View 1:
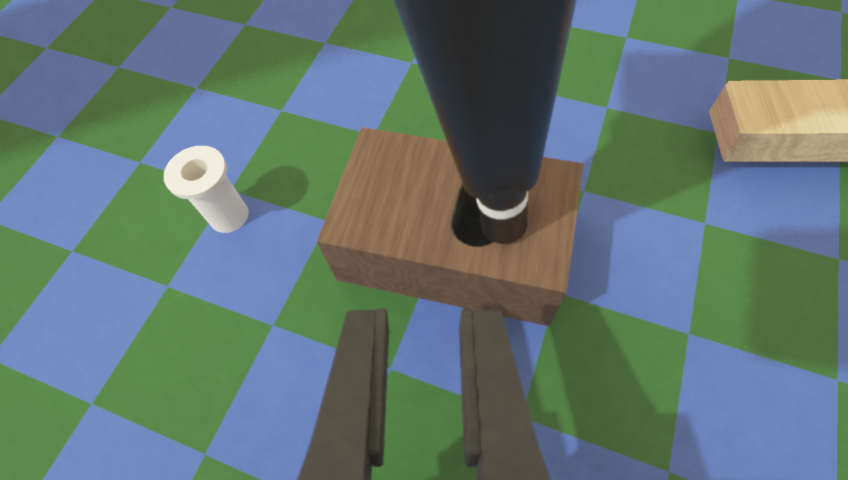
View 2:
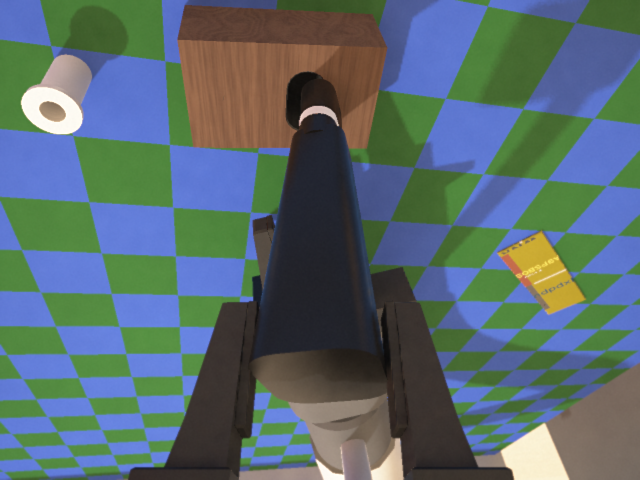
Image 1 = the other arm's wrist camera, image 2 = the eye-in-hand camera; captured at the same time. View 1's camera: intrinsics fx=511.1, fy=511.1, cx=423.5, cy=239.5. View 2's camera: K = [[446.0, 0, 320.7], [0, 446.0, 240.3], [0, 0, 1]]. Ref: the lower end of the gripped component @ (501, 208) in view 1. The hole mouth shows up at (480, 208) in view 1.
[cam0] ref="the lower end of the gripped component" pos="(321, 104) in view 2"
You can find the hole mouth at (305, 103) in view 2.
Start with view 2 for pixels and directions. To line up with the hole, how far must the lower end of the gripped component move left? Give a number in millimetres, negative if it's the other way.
5.4

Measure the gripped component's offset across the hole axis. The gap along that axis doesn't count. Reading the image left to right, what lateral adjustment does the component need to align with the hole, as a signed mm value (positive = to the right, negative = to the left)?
-5.4 mm

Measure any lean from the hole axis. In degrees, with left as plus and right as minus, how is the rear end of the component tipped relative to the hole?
+7°

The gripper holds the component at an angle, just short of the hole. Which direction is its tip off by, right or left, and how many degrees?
Right, 7 degrees

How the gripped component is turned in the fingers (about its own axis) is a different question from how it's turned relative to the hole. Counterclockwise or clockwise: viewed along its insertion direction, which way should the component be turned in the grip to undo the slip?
It should be turned clockwise in the grip.

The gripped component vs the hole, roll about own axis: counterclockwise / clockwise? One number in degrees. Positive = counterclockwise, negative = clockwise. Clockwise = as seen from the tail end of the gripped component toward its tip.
19

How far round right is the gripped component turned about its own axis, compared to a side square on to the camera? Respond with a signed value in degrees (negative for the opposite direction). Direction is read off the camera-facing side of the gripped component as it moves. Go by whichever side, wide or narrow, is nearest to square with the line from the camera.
-13

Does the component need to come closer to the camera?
Yes.

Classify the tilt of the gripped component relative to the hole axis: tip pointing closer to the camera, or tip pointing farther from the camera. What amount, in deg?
3° closer

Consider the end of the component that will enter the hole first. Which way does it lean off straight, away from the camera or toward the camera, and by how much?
Toward the camera, 3°

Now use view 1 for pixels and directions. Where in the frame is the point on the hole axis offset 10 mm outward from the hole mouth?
(482, 187)

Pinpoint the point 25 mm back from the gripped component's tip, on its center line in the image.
(496, 155)

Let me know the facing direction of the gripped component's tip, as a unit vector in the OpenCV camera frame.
[0.18, 0.42, 0.89]

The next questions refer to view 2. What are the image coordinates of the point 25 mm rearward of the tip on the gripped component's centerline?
(322, 154)

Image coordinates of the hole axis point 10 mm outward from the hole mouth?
(308, 119)

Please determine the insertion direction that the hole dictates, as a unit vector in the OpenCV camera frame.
[-0.11, -0.75, 0.65]

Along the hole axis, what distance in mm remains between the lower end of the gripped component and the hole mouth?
1.1 mm

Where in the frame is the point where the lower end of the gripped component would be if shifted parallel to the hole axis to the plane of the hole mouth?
(321, 102)

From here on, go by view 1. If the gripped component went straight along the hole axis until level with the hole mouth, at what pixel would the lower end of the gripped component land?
(501, 211)

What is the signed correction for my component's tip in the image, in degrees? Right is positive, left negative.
-6°

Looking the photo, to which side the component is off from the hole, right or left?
Right

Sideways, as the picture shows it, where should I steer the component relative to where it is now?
Further left
